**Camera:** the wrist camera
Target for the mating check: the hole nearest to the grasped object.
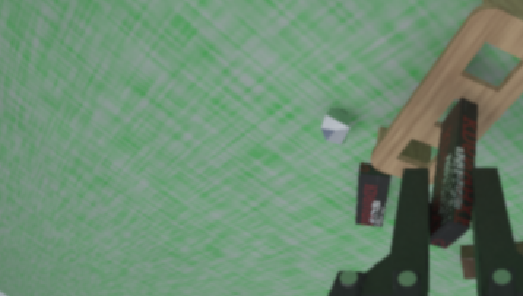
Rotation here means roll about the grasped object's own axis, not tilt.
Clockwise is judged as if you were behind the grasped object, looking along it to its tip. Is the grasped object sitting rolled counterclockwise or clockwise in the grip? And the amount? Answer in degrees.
26.8° clockwise
